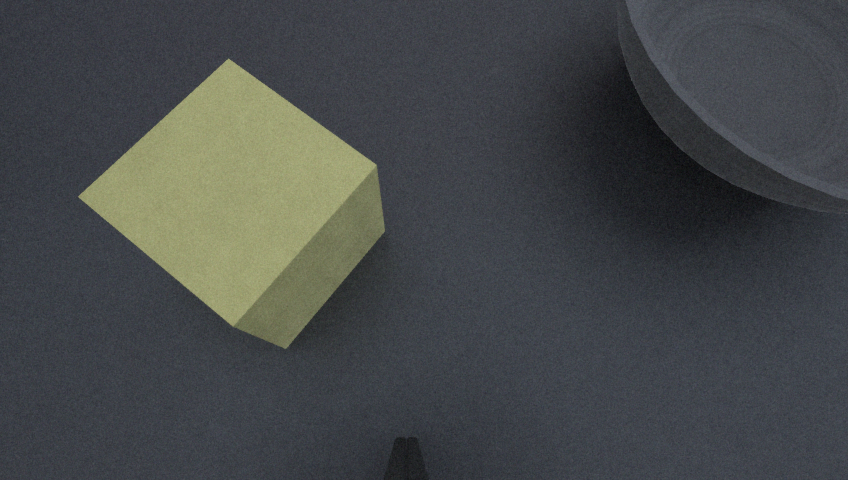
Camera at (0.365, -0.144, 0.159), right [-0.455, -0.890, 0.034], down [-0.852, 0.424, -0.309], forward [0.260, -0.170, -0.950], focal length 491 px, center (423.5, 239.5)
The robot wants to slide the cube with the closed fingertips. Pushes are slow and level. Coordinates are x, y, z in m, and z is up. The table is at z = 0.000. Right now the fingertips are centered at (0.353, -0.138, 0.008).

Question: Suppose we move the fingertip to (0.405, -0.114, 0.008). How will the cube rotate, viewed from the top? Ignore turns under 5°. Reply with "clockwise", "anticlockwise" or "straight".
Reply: clockwise

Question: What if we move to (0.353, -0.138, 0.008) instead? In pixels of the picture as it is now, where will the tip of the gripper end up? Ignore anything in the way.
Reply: (406, 449)
